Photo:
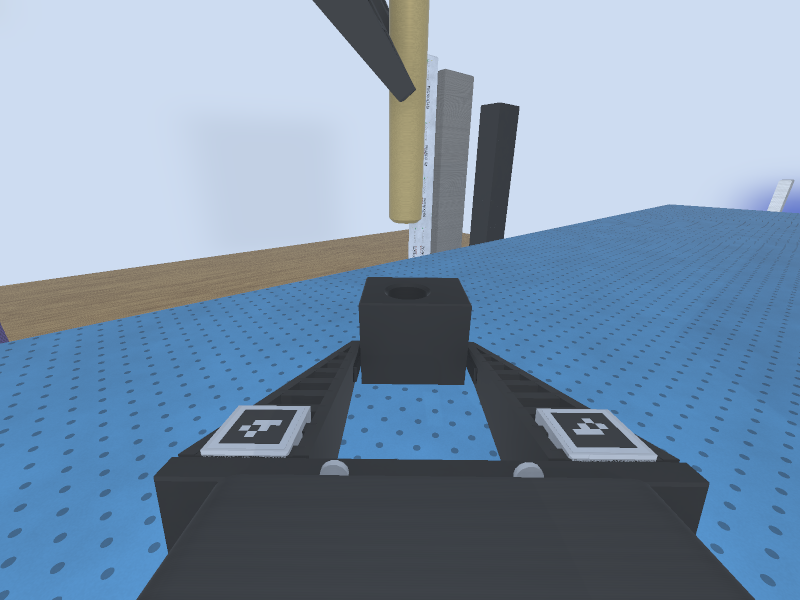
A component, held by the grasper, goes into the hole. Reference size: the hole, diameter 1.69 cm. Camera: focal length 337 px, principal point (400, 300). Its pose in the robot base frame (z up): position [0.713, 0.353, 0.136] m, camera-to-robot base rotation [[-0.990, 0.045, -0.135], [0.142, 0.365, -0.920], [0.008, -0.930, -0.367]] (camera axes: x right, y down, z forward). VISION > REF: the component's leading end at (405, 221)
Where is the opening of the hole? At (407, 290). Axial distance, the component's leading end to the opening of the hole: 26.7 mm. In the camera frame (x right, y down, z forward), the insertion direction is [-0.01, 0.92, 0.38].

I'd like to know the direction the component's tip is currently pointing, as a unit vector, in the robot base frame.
[0.00, -0.02, -1.00]

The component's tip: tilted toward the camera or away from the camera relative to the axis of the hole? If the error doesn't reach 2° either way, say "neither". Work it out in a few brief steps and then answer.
Tip at (405, 221)
50 mm back along its center line: (407, 82)
If it were straight, that would be at (407, 82)
The difference has a component of 0.2 px toward the camera
At about 0.59 px/mm, that's 0.2 / 0.59 = 0.3 mm
Its back end leans asin(0.3 / 50) = 0° that way
Final answer: neither

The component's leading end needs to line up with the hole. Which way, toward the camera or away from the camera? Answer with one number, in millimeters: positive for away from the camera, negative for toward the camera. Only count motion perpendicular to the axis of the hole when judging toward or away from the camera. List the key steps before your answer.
Tip at (405, 221), hole at (407, 290)
Gap along the axis ≈ 26.7 mm
Pushed straight in, it lands at (404, 281)
Its miss has a component of 9.3 px away from the camera
Scale that way ≈ 0.79 px/mm
Offset = 9.3 / 0.79 = 11.8 mm
Final answer: -11.8

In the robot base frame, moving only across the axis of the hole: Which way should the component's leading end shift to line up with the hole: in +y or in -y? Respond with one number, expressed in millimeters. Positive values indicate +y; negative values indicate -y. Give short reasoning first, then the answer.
Move right ≈ 1.4 mm, along [-0.99, 0.16, 0.00]
Move away from the camera ≈ -11.8 mm, along [-0.16, -0.99, 0.02]
y: 1.4 × 0.16 + -11.8 × -0.99 = 11.9 mm
Final answer: +11.9

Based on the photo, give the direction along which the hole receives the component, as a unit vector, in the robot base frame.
[0.00, -0.02, -1.00]
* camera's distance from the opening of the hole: 14.1 cm
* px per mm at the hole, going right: 2.4
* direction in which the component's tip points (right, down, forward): [-0.01, 0.92, 0.39]
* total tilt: 0°
